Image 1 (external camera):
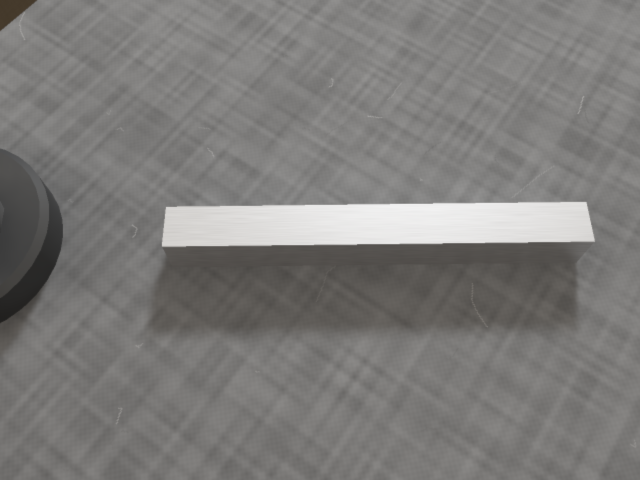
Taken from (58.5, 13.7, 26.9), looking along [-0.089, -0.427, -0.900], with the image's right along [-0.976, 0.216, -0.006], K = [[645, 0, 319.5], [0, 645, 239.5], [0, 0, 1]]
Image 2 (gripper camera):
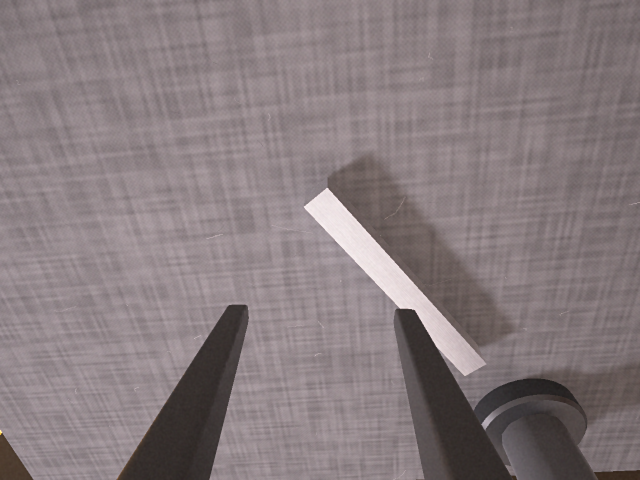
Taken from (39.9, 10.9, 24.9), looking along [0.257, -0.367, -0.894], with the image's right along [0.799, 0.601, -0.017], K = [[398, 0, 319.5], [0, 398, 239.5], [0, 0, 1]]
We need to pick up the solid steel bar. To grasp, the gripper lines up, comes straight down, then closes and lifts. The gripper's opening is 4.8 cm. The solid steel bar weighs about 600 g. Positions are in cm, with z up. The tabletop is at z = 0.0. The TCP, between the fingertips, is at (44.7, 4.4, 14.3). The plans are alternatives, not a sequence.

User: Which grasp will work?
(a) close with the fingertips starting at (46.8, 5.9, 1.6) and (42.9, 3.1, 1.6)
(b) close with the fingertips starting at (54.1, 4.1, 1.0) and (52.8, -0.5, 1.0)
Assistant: (b)
